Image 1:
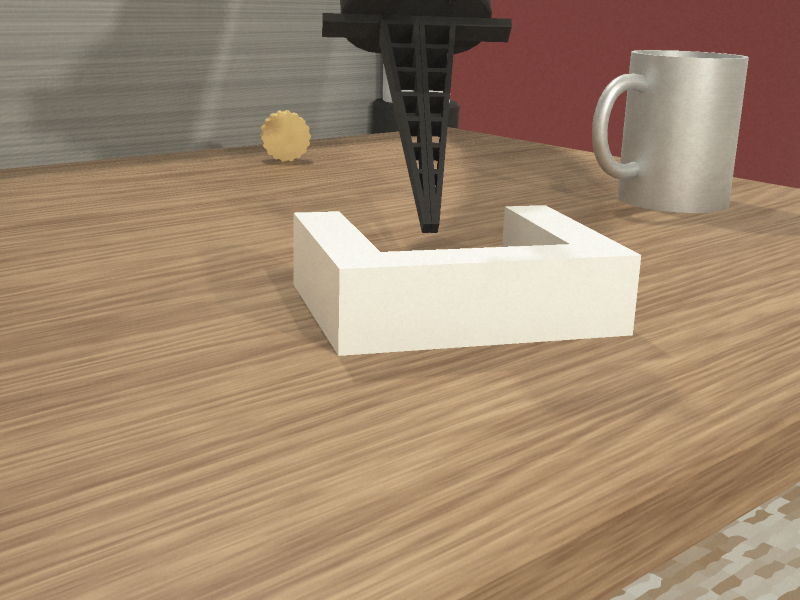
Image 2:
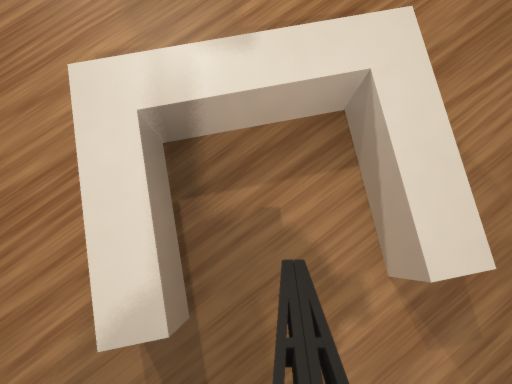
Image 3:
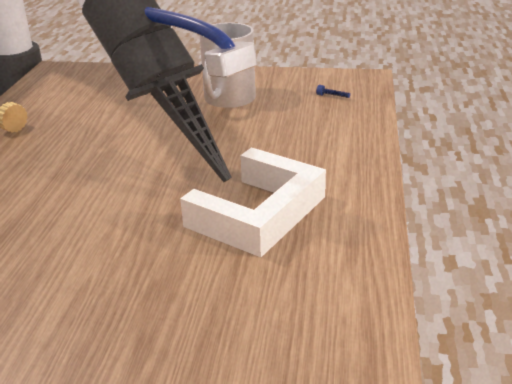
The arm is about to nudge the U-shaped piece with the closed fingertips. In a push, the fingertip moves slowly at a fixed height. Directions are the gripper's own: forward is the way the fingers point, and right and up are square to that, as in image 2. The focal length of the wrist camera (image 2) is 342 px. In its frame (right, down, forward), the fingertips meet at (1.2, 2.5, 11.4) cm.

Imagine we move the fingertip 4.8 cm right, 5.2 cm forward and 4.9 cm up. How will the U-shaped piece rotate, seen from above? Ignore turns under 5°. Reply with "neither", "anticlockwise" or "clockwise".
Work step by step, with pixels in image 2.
The push goes from (292, 267) to (417, 70).
In image 2, it goes mostly up.
The center of mass is at (262, 146). Projected to the push's height, it's at (263, 136).
The push's line passes right of the center of mass.
Pushing up, right of the center of mass, turns it counterclockwise.
Answer: anticlockwise
